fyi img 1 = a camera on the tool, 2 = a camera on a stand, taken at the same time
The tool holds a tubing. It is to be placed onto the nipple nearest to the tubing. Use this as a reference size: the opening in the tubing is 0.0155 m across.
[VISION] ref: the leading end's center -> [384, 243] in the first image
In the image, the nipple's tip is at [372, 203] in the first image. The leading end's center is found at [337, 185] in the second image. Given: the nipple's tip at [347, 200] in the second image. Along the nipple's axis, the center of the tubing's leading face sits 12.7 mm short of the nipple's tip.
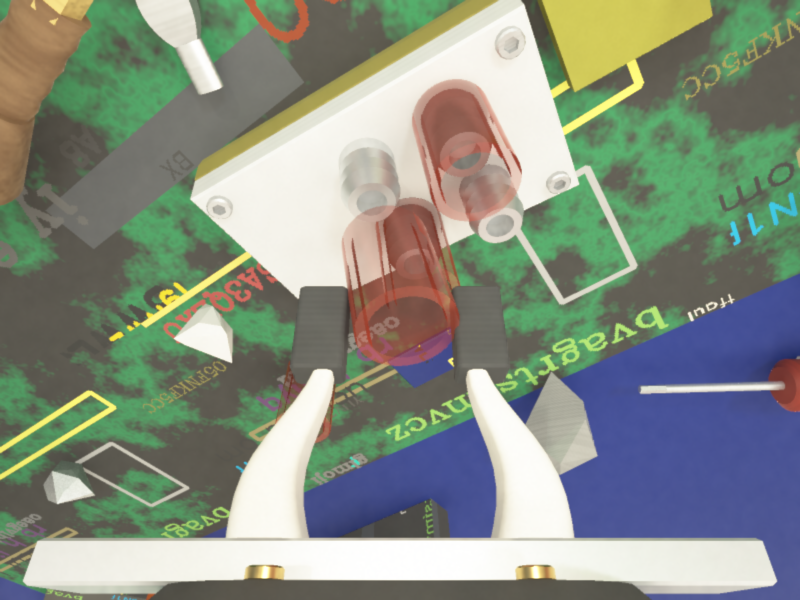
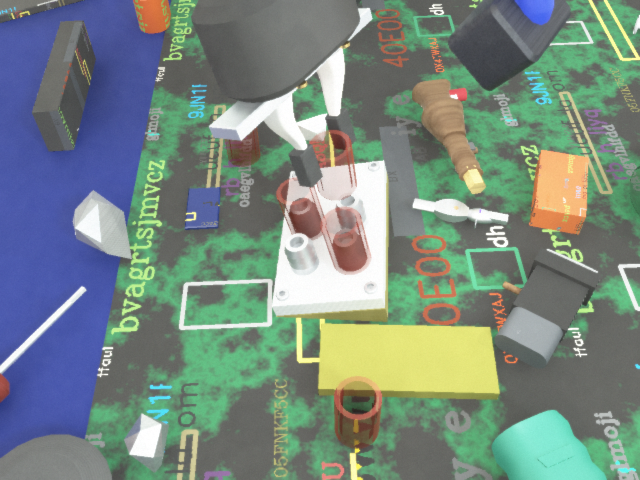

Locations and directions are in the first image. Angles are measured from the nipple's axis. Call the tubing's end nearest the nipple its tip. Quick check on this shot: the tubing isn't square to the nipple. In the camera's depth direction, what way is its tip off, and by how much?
Away from the camera, 7°
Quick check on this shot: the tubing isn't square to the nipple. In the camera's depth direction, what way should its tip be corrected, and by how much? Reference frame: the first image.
Toward the camera, 7°
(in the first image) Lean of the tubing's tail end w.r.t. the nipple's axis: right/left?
right
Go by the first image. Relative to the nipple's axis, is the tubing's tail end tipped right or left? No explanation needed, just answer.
right
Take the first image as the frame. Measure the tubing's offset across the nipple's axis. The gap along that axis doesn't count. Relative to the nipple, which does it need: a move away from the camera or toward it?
toward
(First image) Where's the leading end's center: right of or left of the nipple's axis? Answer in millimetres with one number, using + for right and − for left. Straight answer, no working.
+2
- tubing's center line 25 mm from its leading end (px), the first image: [403, 314]
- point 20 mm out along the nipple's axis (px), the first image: [379, 258]
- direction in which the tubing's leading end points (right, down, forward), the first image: [-0.17, -0.63, 0.76]
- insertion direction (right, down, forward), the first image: [-0.12, -0.73, 0.67]
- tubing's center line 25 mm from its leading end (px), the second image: [331, 151]
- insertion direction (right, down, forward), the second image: [0.22, 0.64, 0.74]
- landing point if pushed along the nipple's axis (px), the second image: [342, 202]
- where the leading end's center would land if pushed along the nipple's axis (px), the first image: [379, 209]
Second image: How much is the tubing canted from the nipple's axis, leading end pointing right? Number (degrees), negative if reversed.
-4
